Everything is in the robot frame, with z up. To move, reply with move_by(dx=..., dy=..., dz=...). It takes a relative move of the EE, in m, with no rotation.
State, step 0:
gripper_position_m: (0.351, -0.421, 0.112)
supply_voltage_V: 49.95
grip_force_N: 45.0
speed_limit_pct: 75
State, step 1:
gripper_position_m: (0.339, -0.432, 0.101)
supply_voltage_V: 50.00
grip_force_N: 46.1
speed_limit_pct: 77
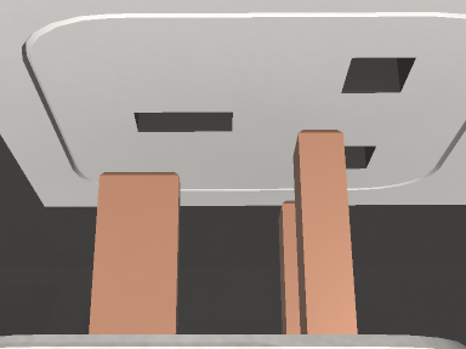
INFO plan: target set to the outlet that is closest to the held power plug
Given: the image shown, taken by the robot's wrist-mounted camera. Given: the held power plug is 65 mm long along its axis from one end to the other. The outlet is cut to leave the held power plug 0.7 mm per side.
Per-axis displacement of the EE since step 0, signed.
(-0.012, -0.011, -0.011)
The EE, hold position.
move_by(dx=0.000, dy=0.000, dz=0.000)
